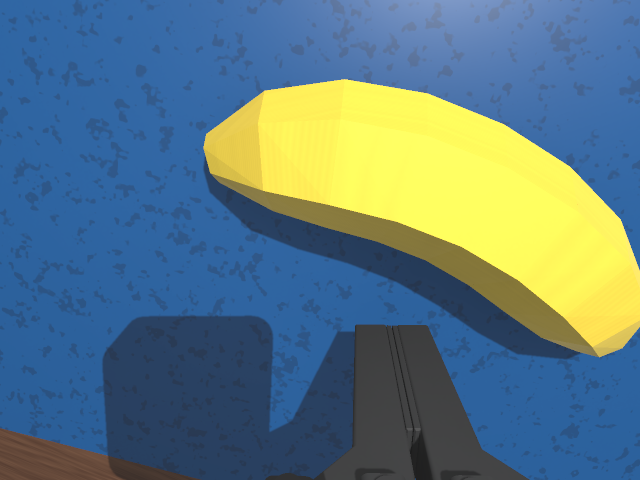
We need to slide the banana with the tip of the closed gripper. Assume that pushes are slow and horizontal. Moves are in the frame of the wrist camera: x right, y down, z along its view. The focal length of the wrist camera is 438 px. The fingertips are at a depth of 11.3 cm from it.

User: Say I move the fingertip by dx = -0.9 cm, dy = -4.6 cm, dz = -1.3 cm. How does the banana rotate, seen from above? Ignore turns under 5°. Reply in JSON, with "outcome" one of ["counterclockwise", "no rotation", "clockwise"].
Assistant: {"outcome": "clockwise"}
